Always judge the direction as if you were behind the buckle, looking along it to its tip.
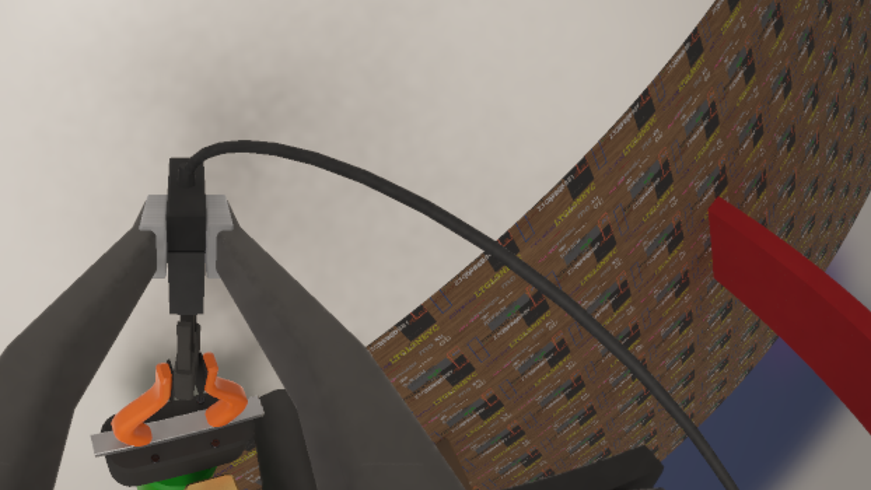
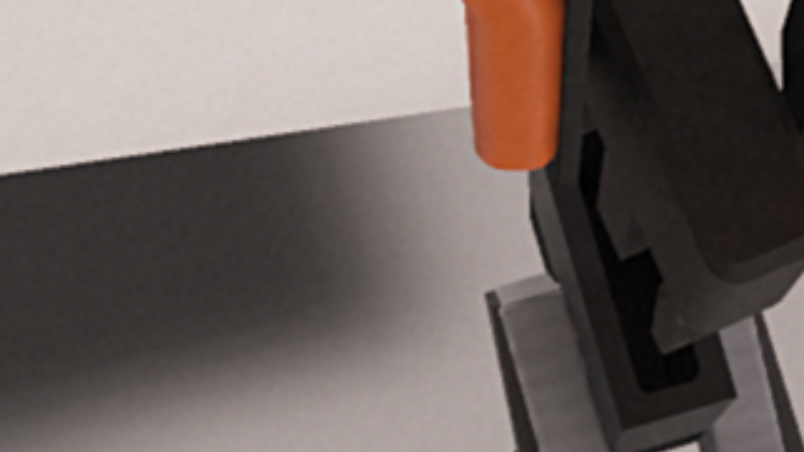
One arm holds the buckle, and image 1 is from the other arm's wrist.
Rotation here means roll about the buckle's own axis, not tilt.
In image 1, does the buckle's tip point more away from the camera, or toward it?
toward
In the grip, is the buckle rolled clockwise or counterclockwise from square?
counterclockwise
